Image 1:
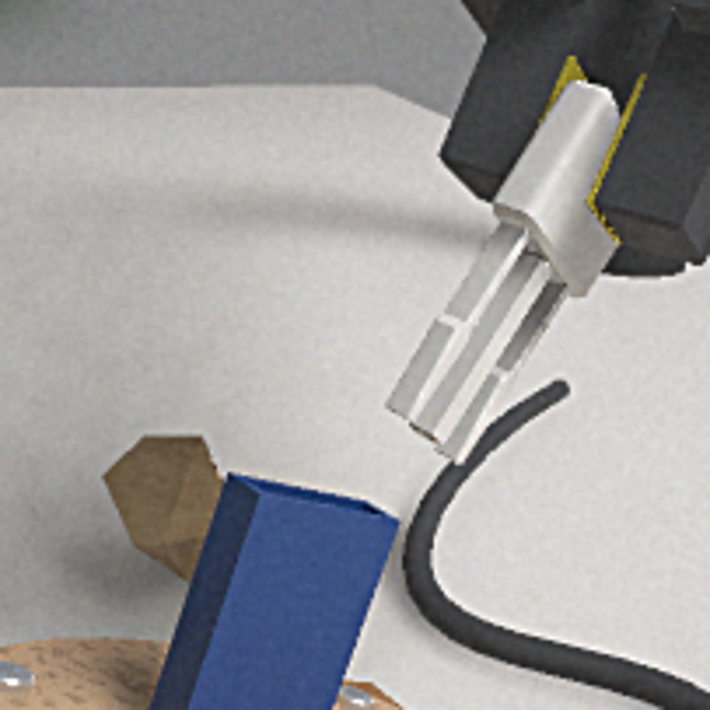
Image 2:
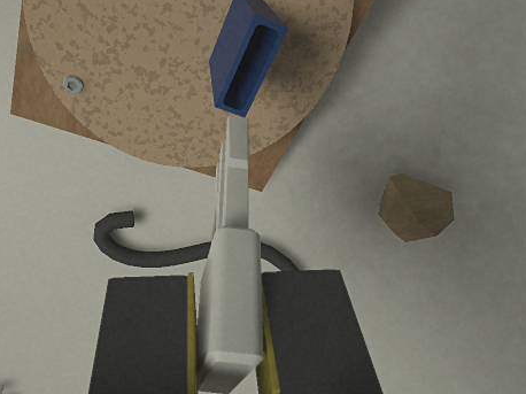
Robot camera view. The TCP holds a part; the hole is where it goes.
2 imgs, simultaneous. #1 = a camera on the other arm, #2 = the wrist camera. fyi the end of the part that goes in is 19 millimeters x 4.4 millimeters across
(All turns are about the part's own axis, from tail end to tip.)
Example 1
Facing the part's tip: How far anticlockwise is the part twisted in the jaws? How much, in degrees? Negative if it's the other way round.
+8

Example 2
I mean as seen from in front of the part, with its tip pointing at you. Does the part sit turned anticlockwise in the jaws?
Yes

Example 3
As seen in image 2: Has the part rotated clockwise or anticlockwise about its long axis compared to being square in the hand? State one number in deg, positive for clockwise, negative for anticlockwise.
+8

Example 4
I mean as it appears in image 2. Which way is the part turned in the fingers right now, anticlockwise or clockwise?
Clockwise
